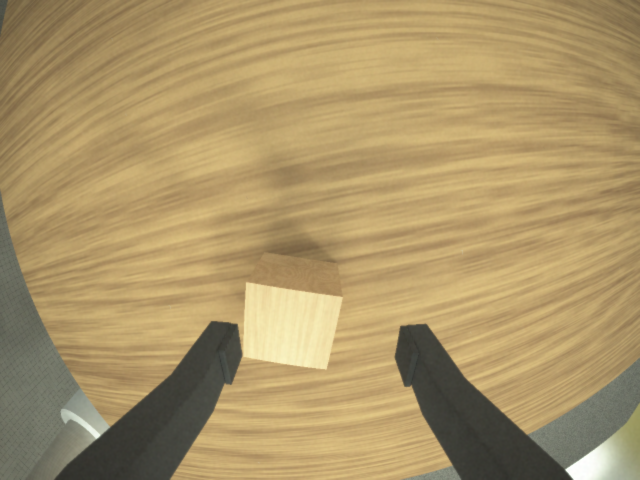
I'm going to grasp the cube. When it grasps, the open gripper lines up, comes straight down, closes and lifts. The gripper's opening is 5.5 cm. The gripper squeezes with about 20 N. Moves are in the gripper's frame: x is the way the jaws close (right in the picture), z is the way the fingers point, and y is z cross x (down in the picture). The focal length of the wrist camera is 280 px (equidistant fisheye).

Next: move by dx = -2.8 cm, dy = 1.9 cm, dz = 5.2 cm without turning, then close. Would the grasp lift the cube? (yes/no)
no

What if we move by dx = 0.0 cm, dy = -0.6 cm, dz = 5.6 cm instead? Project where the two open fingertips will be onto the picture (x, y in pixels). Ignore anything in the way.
(267, 267) and (372, 268)

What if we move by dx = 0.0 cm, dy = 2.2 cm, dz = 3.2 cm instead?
(262, 337) and (375, 338)

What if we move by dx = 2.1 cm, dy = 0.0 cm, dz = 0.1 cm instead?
(298, 341) and (448, 336)

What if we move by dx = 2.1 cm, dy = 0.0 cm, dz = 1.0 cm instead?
(301, 327) and (440, 324)
